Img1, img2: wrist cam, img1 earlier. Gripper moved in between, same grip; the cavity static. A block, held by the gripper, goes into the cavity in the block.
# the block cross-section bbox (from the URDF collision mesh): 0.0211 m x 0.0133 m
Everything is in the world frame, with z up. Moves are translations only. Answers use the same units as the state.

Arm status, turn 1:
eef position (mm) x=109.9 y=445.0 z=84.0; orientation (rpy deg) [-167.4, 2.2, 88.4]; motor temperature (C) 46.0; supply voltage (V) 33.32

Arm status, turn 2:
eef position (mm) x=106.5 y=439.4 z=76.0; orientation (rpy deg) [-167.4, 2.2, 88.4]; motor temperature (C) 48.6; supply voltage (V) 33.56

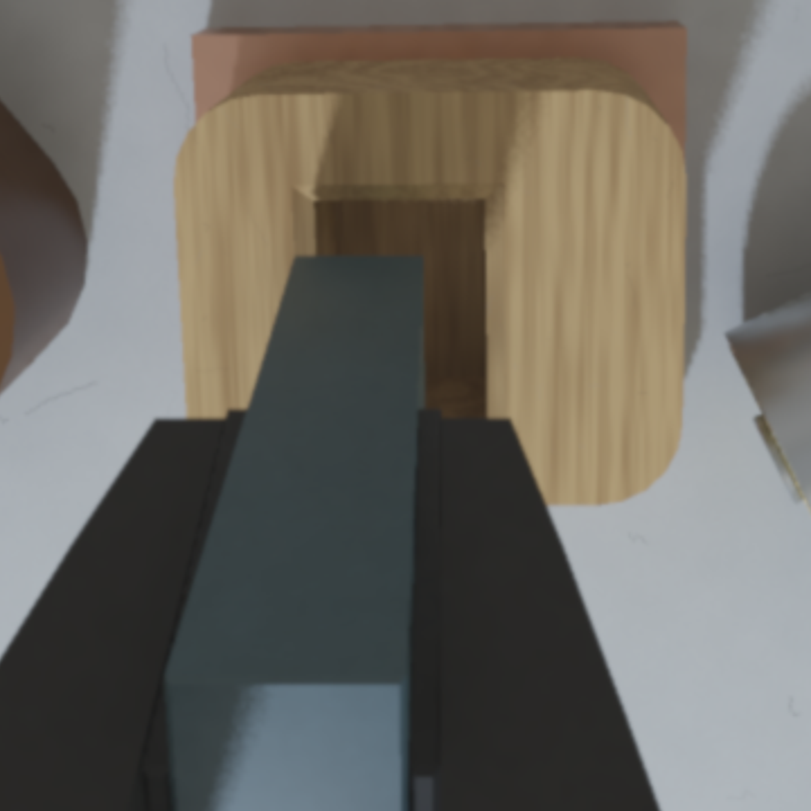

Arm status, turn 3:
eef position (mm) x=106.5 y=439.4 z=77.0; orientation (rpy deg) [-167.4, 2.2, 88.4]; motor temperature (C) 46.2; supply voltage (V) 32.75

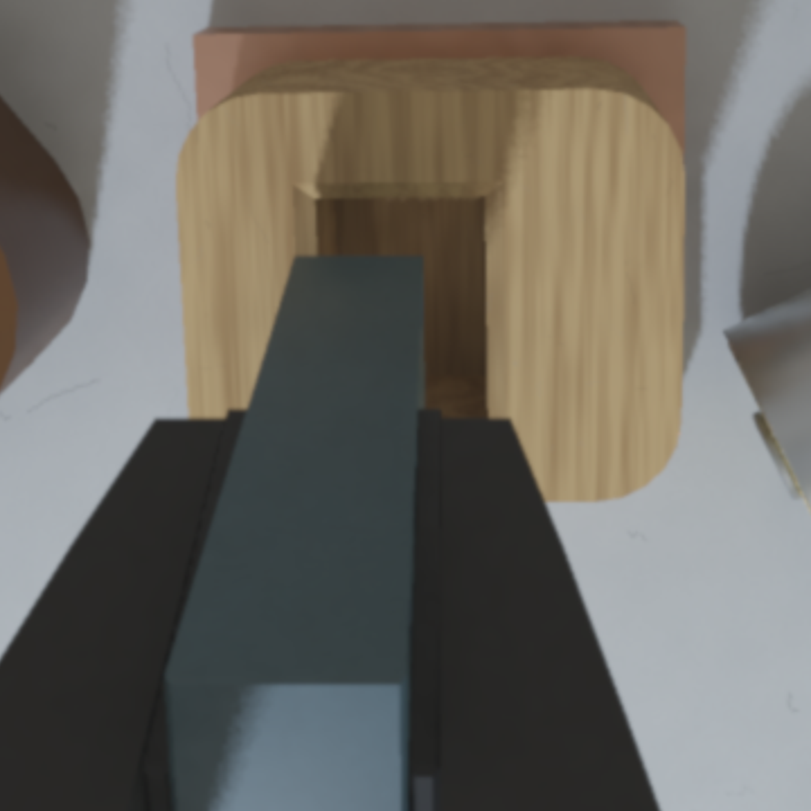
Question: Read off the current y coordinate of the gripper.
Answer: 439.4 mm

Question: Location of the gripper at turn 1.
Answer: x=109.9 y=445.0 z=84.0

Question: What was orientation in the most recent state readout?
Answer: [-167.4, 2.2, 88.4]
